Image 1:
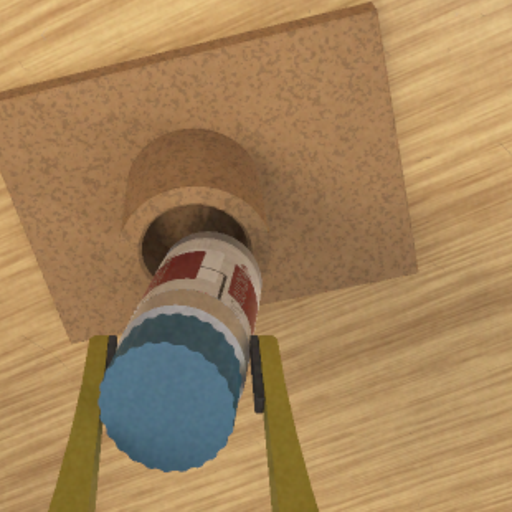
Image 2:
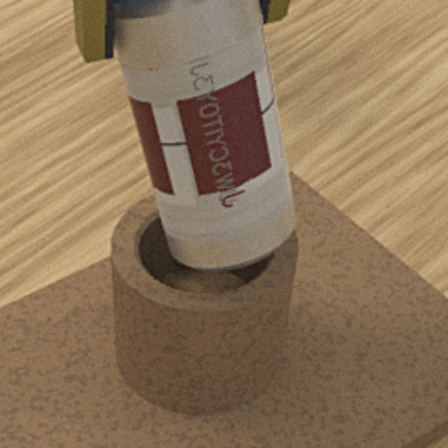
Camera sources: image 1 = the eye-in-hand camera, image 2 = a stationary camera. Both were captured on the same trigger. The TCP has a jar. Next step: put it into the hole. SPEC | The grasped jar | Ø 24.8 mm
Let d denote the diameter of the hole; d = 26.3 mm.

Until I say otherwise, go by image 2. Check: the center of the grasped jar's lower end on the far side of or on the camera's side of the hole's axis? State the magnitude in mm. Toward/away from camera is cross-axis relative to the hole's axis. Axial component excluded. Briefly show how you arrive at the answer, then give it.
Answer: Image 2: leading end at [233, 241], hole at [204, 244]
Image 1: leading end at [211, 277], hole at [194, 252]
Let g be the gap along the axis, d the offset away from image 2's camera, and s the offset to the right in image 2
s ≈ 5.8 mm
In image 2 it looks 0.7 mm out along the axis: 0.76 g + 0.65 d - 0.01 s = 0.7
In image 1 it looks 6.2 mm out along the axis: 0.58 g - 0.73 d + 0.36 s = 6.2
Solving: g = 3.5 mm, d = -2.9 mm
Answer: 2.9 mm to the camera's side
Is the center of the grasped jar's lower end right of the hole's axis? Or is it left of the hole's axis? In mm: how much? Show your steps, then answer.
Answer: Leading end at [233, 241], hole at [204, 244]
Gap along the axis ≈ 3.5 mm
Pushed straight in, it lands at [232, 255]
Its miss has a component of 29.2 px right
Scale that way ≈ 5.05 px/mm
Offset = 29.2 / 5.05 = 5.8 mm
Answer: 5.8 mm right
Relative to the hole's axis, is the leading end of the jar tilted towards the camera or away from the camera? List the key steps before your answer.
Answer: If it were straight, the jar would be seen about 50° from end-on
It's seen about 62° from end-on
Its tail end leans 62 - 50 = 12° away from the camera, so its leading end points towards the camera
Answer: Towards
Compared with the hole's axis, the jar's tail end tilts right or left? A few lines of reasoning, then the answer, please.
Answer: Leading end at [233, 241]
30 mm back along its center line: [200, 88]
If it were straight, that would be at [245, 101]
The difference has a component of 46.1 px left
At about 5.86 px/mm, that's 46.1 / 5.86 = 7.9 mm
Its tail end leans asin(7.9 / 30) = 15° that way, so its leading end points right
Answer: Left
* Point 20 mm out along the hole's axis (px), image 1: [196, 305]
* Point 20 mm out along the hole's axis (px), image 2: [208, 157]
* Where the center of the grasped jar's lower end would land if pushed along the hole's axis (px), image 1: [211, 269]
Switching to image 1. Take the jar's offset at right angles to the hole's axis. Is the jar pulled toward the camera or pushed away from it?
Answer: pushed
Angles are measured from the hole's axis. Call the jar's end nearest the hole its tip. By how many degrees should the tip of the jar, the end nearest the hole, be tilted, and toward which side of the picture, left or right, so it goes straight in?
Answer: 9° to the left
